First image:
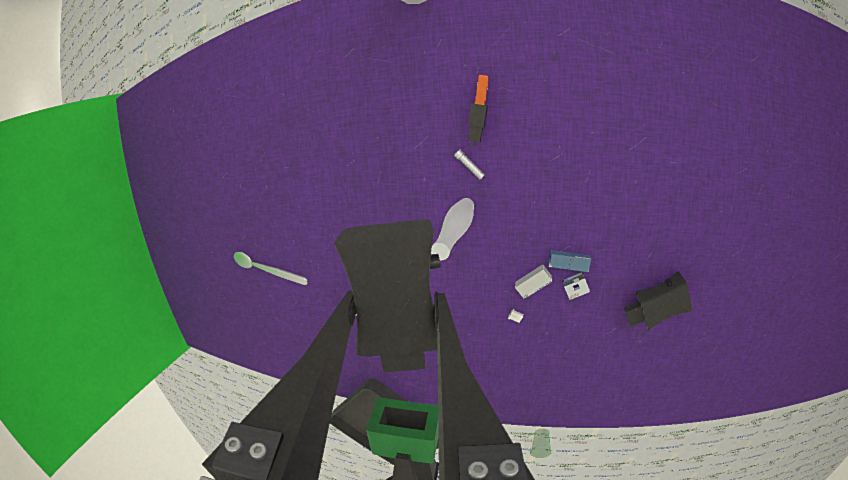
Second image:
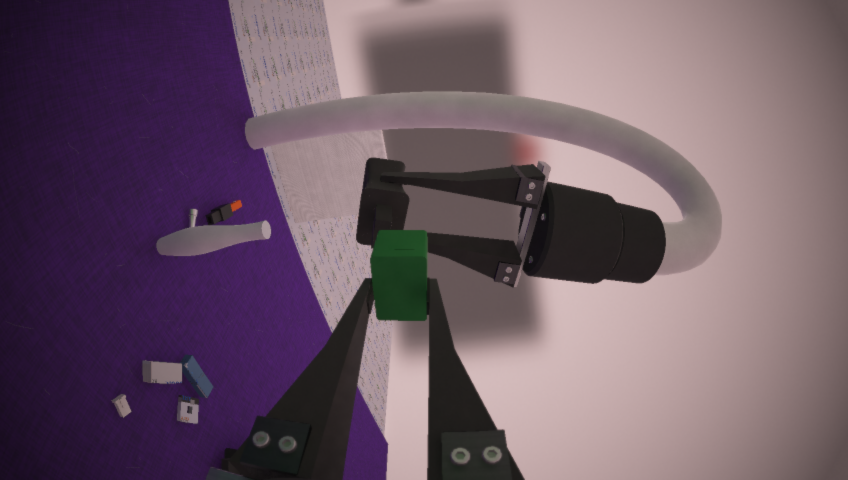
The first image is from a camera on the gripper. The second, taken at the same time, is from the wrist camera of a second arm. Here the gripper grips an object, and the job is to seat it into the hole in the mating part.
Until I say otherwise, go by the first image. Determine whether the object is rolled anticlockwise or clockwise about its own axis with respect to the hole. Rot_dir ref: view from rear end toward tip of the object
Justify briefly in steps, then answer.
Across its tip, its midline runs from [385, 367] to [424, 363]
Matched to the hole, that would run from [385, 364] to [423, 366]
So it's rolled about 12° anticlockwise
=> anticlockwise
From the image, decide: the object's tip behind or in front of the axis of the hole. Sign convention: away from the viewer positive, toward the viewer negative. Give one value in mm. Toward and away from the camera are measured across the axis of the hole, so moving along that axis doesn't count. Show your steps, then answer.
The first image: tip at [404, 365], hole at [403, 418]
The second image: tip at [381, 235], hole at [403, 261]
Let g be the gap along the axis, d the offset away from the first image's camera, and s the offset to the right in the first image
s ≈ 2.5 mm
In the first image it looks 29.6 mm out along the axis: 0.59 g + 0.81 d - 0.01 s = 29.6
In the second image it looks -16.0 mm across the axis (right is positive): -0.99 d - 0.1 s = -16.0
Solving: g = 28.4 mm, d = 15.9 mm
=> 15.9
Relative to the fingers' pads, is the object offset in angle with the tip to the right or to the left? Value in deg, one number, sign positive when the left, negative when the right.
-6
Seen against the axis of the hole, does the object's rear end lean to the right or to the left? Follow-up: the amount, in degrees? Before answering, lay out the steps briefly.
Tip at [404, 365]
50 mm back along its center line: [392, 284]
If it were straight, that would be at [400, 290]
The difference has a component of 8.0 px to the left
At about 2.08 px/mm, that's 8.0 / 2.08 = 3.8 mm
Its rear end leans asin(3.8 / 50) = 4° that way, so its tip points to the right
=> 4° left
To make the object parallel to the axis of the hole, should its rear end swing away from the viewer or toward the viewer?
toward
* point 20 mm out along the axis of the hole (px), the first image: [402, 396]
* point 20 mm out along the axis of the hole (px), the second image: [405, 244]
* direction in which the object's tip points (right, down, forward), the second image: [0.10, 0.56, -0.82]
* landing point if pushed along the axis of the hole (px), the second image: [374, 258]
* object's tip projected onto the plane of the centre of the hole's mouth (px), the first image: [406, 397]
